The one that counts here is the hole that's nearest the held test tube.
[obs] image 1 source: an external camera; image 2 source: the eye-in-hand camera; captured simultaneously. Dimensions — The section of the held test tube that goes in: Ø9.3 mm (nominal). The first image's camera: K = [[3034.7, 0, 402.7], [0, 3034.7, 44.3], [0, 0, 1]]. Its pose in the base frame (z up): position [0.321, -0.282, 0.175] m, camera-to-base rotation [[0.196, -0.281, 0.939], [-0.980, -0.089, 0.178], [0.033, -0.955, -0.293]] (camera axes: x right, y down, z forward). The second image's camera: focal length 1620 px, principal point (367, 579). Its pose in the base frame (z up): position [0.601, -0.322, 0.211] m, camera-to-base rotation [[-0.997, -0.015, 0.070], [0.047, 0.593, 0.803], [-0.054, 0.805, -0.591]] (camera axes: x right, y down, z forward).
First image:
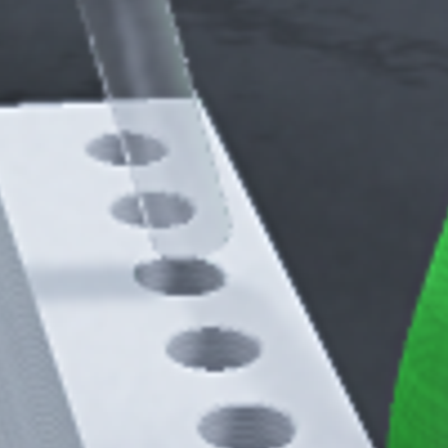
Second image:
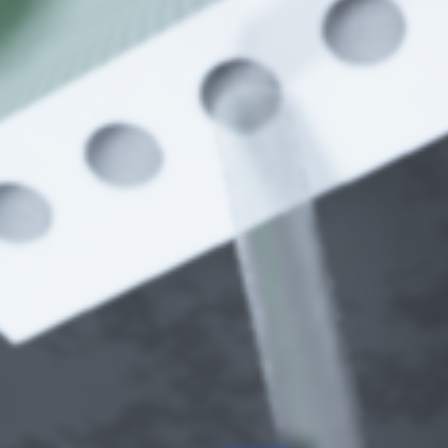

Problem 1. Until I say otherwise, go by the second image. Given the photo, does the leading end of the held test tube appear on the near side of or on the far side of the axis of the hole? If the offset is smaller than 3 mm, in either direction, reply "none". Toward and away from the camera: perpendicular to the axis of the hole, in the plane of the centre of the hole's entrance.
none
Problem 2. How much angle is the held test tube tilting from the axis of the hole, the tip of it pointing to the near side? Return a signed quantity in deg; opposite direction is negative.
13.0
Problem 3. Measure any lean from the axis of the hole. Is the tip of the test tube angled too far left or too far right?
Too far left
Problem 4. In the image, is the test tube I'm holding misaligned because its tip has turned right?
No
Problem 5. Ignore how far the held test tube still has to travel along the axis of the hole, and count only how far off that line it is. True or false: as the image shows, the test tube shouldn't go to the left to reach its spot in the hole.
False
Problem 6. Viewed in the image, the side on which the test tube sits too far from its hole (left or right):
Right
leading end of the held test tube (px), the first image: (194, 240)
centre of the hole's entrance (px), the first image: (181, 274)
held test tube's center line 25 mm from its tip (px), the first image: (137, 49)
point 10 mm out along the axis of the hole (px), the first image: (184, 194)
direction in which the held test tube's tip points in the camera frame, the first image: [0.21, 0.85, 0.47]
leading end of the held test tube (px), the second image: (249, 109)
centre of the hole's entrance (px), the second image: (240, 96)
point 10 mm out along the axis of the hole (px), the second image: (239, 147)
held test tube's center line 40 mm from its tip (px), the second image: (313, 395)
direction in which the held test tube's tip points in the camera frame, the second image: [-0.20, -0.89, 0.42]
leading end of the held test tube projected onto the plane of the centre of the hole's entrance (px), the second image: (249, 83)
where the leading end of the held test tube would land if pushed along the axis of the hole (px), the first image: (192, 281)
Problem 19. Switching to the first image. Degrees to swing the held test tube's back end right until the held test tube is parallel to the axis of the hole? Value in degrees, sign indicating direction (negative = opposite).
16.0
